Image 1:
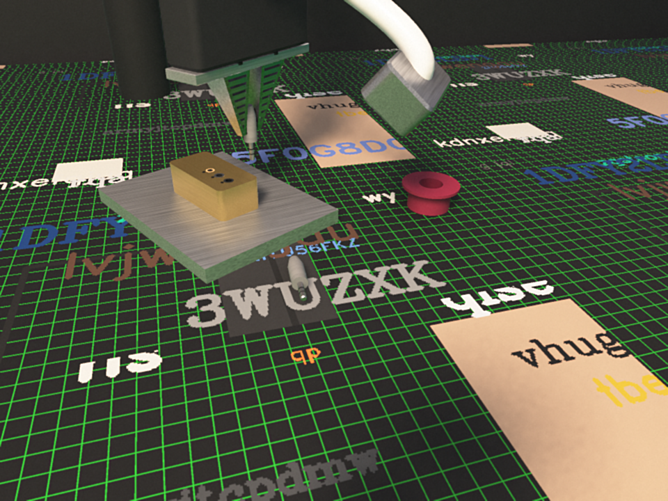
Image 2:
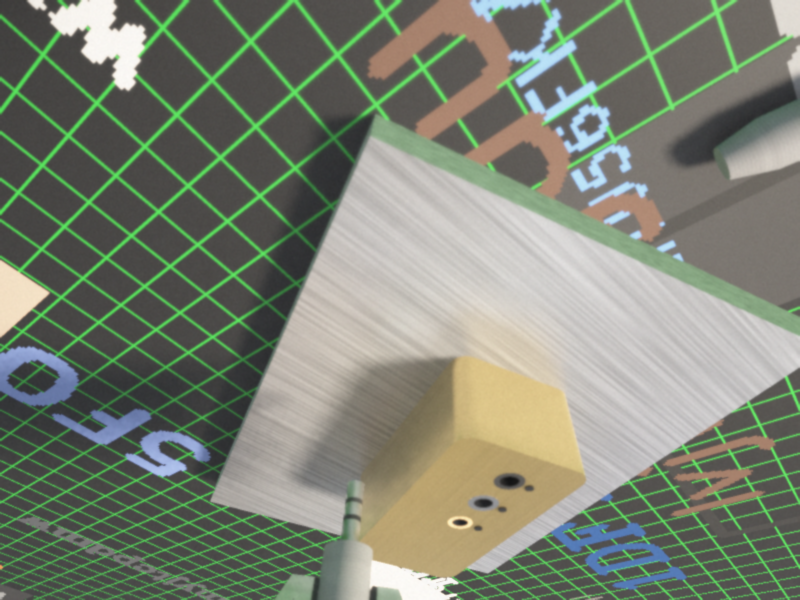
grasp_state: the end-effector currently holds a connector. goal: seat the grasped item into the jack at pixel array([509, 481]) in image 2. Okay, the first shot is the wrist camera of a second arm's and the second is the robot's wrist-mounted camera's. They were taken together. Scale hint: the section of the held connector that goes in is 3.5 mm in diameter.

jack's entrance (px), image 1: x=228, y=180
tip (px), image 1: x=252, y=159
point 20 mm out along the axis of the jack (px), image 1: x=225, y=151
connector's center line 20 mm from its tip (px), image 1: x=250, y=131
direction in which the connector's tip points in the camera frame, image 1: [-0.01, 0.84, 0.55]
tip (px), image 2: x=356, y=482
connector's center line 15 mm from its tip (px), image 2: x=347, y=556
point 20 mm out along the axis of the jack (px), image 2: x=522, y=583
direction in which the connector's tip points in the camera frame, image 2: [0.04, -0.65, 0.76]
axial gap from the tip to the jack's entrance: 1.9 mm
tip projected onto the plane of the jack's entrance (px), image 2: x=357, y=474
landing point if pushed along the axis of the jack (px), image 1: x=252, y=162
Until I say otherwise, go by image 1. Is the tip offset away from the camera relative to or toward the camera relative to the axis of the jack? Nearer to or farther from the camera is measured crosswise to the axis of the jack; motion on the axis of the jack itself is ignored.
away
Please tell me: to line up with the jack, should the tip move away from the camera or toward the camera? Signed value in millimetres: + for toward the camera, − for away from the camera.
27.7
